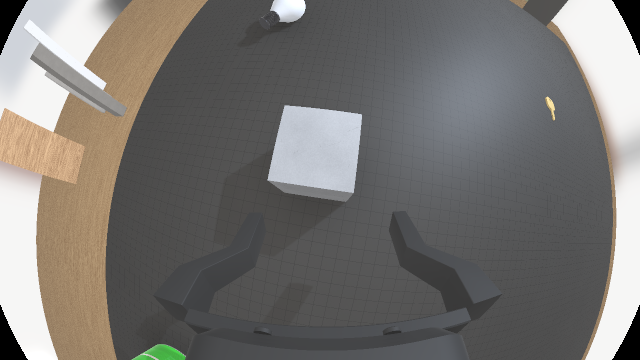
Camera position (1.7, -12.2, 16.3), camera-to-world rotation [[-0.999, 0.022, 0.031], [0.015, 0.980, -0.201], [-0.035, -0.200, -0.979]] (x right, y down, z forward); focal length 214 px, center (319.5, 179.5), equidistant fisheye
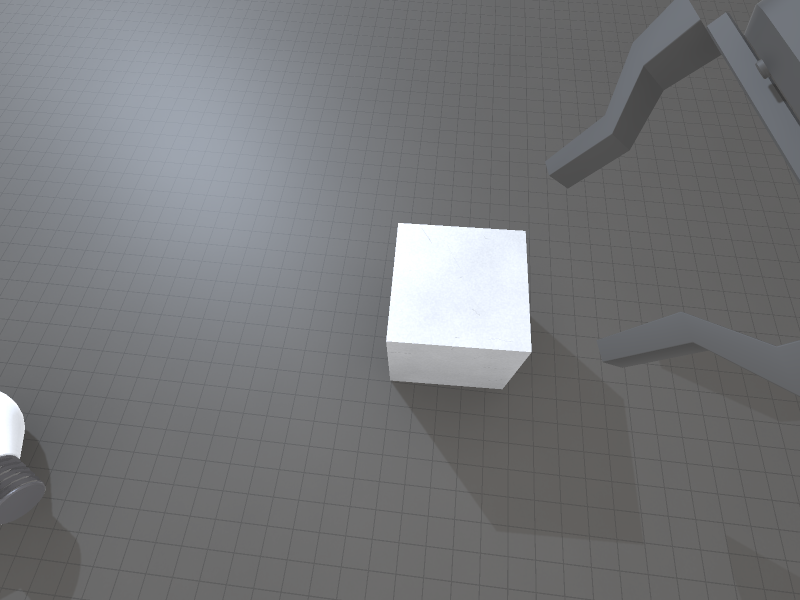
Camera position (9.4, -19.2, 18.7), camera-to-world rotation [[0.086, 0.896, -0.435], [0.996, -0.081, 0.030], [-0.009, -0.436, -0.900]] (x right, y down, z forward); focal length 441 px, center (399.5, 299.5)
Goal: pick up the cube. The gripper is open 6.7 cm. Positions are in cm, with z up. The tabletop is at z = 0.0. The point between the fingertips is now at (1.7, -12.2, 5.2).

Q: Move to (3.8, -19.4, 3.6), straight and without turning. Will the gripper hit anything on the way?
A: Yes

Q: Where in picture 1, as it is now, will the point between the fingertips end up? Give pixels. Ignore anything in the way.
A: (293, 113)

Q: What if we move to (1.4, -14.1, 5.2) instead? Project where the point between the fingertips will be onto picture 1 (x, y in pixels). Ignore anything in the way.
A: (331, 186)

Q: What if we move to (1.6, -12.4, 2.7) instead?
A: (328, 219)

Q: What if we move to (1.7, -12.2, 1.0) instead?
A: (327, 223)

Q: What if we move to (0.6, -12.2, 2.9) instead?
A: (344, 222)
